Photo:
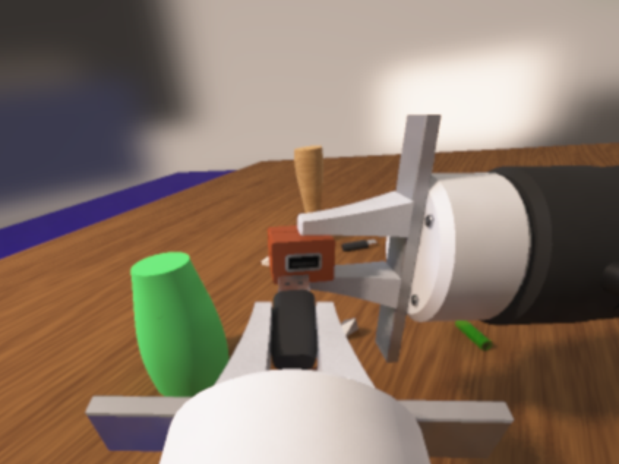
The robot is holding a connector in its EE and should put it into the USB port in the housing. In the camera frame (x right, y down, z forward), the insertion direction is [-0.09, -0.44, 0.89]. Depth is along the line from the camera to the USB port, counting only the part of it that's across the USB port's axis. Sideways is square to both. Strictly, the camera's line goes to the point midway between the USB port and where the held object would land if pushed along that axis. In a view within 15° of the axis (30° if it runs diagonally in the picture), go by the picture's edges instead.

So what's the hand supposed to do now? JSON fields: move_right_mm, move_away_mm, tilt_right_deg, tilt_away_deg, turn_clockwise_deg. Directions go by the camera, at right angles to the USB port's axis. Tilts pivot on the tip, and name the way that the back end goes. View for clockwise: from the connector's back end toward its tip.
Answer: {"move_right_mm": 6.1, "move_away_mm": -4.7, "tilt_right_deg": 12, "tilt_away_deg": -11, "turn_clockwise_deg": 5}

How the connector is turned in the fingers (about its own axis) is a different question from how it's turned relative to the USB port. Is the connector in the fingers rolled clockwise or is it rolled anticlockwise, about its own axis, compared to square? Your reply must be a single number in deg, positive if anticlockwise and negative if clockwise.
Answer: 5

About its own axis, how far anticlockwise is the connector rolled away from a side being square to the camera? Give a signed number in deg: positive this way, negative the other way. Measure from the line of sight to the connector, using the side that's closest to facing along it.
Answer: 4
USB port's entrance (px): (303, 262)
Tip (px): (294, 279)
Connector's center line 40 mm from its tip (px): (293, 353)
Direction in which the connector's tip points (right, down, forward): [0.04, -0.65, 0.76]
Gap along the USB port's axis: 1.9 mm
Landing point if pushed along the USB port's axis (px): (293, 277)
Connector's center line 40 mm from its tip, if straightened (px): (311, 330)
